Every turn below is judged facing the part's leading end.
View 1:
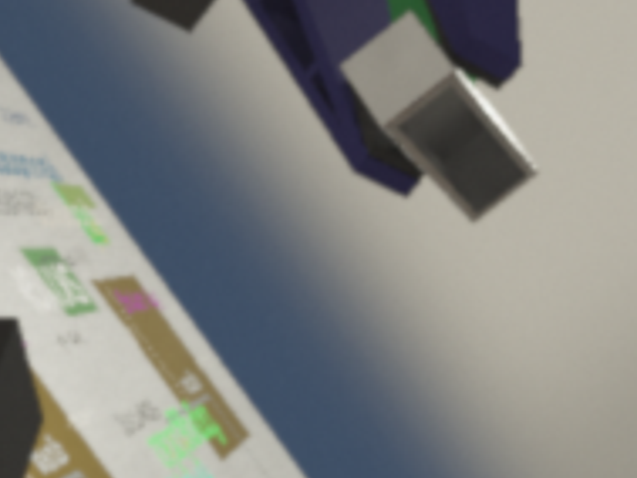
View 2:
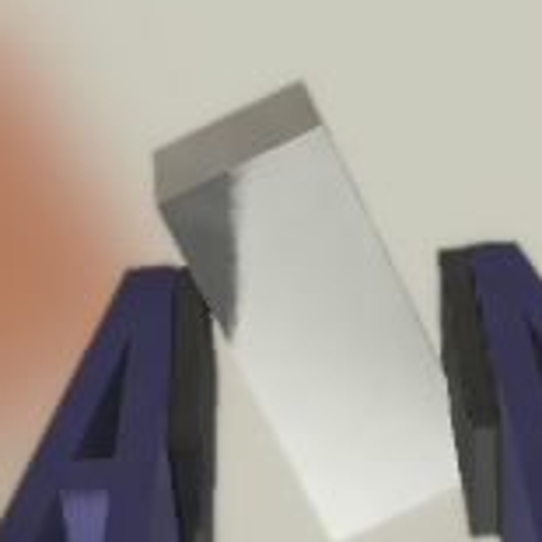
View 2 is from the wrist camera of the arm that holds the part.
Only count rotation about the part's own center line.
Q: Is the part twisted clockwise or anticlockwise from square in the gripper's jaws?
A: Clockwise

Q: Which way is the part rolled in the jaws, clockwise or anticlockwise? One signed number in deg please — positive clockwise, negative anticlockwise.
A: 21
